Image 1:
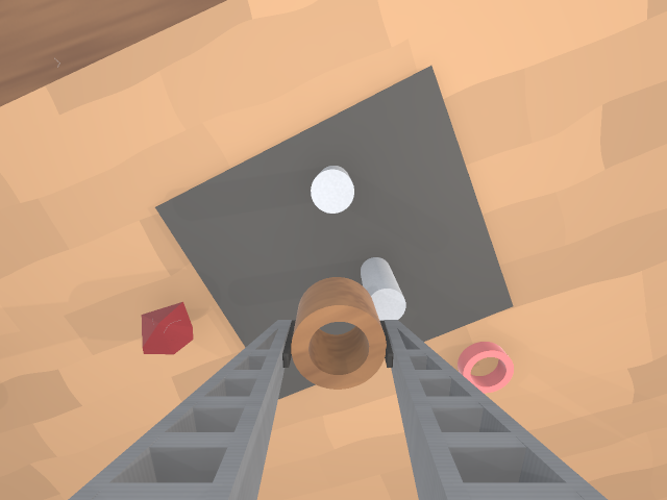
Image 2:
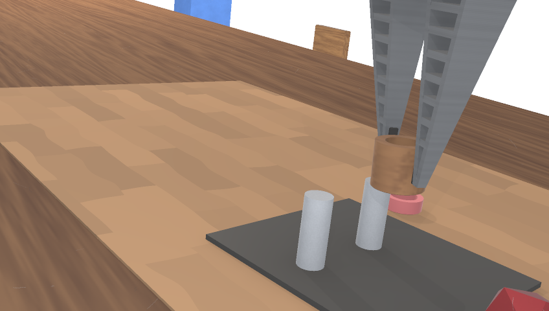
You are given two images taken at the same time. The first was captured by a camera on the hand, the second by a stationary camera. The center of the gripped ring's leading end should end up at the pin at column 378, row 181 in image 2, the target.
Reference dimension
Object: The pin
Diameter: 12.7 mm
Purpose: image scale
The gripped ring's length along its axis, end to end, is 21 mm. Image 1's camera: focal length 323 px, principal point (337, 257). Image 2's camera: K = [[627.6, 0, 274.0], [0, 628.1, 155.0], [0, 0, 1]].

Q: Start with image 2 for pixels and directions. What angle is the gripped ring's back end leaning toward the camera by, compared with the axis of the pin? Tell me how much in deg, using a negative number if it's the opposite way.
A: -1
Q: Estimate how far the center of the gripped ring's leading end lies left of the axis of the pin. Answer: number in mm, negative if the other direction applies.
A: -8.6
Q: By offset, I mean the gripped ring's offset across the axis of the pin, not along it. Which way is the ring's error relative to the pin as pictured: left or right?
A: Right
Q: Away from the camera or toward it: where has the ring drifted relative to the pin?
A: Toward it
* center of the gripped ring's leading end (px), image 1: (336, 312)
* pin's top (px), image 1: (386, 306)
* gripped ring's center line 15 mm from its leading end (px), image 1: (338, 337)
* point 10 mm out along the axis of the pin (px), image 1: (391, 321)
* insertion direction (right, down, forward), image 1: [0.00, -0.31, 0.95]
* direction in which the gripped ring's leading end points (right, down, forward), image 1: [-0.04, -0.28, 0.96]
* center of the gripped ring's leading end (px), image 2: (397, 186)
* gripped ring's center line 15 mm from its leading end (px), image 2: (401, 154)
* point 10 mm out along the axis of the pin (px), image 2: (382, 161)
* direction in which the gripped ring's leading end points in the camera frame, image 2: [-0.07, 0.96, 0.26]
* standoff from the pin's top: 3.3 mm
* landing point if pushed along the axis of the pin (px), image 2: (396, 193)
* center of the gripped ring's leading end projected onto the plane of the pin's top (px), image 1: (336, 308)
